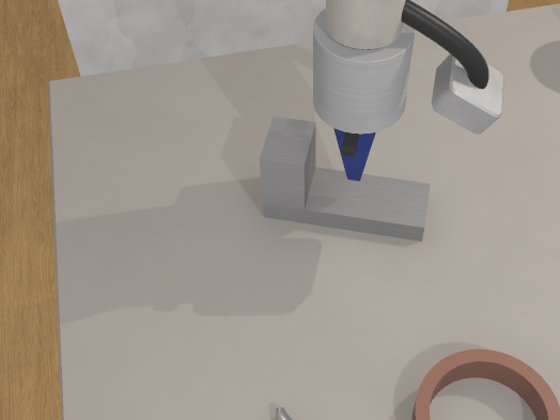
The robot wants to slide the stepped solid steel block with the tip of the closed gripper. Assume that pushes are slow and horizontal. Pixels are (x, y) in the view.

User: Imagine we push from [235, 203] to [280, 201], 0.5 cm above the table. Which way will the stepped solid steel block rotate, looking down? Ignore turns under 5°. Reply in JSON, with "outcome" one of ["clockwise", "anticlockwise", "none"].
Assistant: {"outcome": "none"}
